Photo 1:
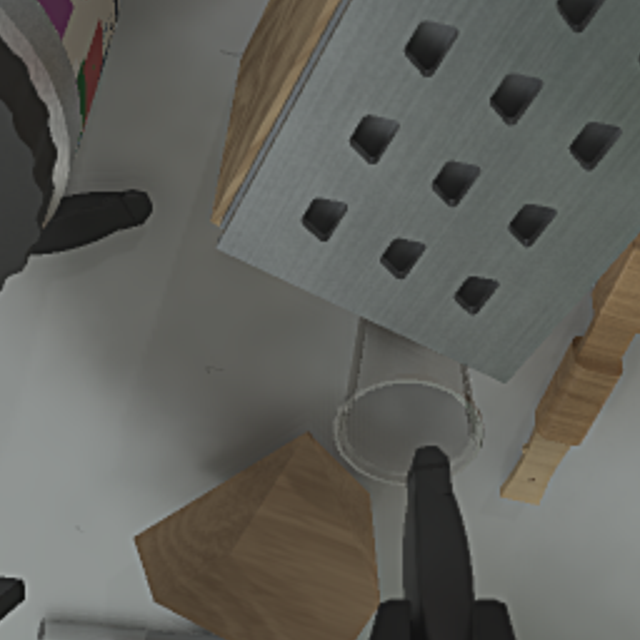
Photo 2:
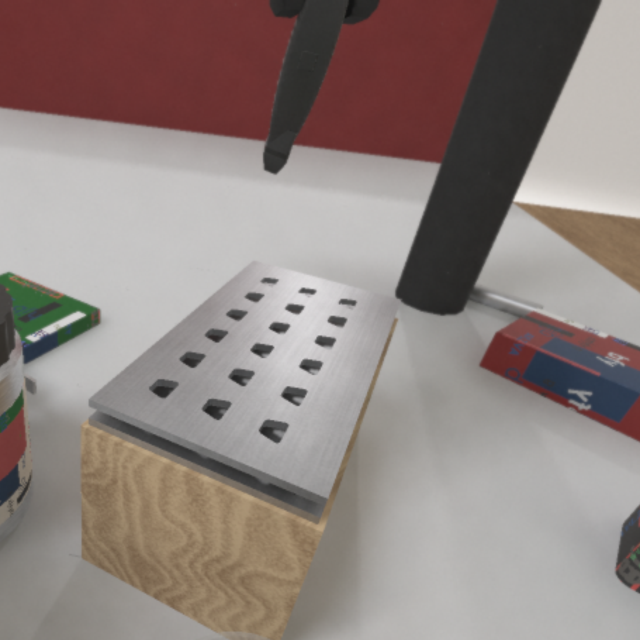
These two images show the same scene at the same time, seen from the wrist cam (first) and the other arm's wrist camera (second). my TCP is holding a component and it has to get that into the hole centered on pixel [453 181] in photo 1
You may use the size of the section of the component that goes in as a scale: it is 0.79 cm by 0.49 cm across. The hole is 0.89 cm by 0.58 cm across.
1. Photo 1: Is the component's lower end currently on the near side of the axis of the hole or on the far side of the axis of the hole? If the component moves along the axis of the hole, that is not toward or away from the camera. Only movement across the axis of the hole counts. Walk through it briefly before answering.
Photo 1: leading end at (424, 453), hole at (453, 181)
Photo 2: leading end at (270, 169), hole at (240, 375)
Let g be the gap along the axis, d the offset away from photo 1's camera, and s the offset to the right in photo 1
s ≈ -4.4 mm
In photo 1 it looks 35.8 mm out along the axis: 0.56 g + 0.83 d + 0.02 s = 35.8
In photo 2 it looks 42.6 mm out along the axis: 0.84 g - 0.52 d + 0.15 s = 42.6
Solving: g = 55.2 mm, d = 6.0 mm
Answer: Far side
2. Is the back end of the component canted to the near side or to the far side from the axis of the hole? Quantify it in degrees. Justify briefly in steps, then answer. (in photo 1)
If it were straight, the component would be seen about 46° from end-on
It's seen about 56° from end-on
Its back end leans 56 - 46 = 10° to the far side, so its leading end points to the near side
Answer: Far side, 10°
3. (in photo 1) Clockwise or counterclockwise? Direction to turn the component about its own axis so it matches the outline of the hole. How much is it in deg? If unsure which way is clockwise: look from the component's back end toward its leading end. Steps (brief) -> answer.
Across its leading end, its midline runs from (414, 453) to (433, 454)
Matched to the hole, that would run from (416, 451) to (432, 455)
So it's rolled about 18° counterclockwise
Answer: Clockwise, 18°
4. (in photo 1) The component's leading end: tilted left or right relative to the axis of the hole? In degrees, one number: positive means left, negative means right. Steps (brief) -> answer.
Leading end at (424, 453)
20 mm back along its center line: (437, 579)
If it were straight, that would be at (423, 565)
The difference has a component of 13.9 px right
At about 7.6 px/mm, that's 13.9 / 7.6 = 1.8 mm
Its back end leans asin(1.8 / 20) = 5° that way, so its leading end points left
Answer: 5
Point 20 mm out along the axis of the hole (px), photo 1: (454, 259)
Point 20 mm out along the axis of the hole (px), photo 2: (254, 310)
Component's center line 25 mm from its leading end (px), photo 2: (317, 24)
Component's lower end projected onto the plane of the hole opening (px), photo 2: (228, 388)
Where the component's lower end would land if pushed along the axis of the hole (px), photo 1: (427, 214)
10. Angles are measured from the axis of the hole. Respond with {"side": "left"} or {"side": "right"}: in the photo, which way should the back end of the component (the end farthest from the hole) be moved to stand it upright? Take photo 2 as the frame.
{"side": "left"}
